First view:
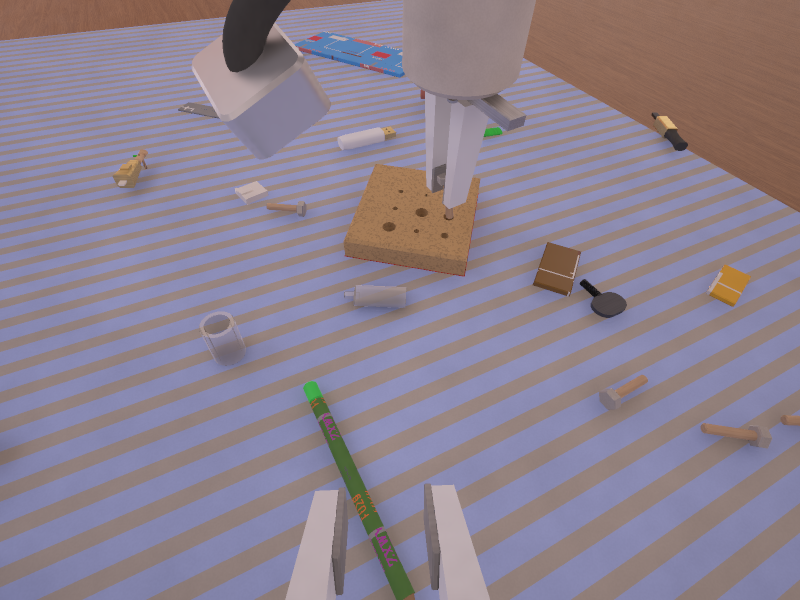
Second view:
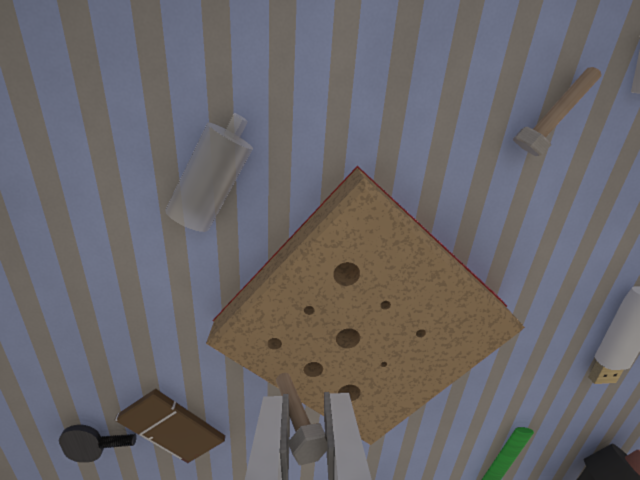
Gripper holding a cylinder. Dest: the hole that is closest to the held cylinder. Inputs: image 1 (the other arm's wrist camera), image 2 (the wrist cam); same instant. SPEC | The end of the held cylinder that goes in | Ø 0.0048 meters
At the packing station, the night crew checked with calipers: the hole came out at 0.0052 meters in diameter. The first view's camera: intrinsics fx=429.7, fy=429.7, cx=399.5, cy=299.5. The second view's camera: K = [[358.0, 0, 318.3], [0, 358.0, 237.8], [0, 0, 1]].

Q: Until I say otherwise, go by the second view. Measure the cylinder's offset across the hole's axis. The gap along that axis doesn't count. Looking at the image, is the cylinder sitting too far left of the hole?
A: No
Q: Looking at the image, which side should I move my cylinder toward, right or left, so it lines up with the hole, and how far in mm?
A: Left, 3.6 mm
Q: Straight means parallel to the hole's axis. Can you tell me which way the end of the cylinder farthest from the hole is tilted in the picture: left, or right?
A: Right
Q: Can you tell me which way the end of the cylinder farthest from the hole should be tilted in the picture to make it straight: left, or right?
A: Left
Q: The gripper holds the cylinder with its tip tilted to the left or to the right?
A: The tip is tilted to the left.
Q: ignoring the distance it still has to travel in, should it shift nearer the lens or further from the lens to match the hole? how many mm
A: nearer the lens, 4.6 mm
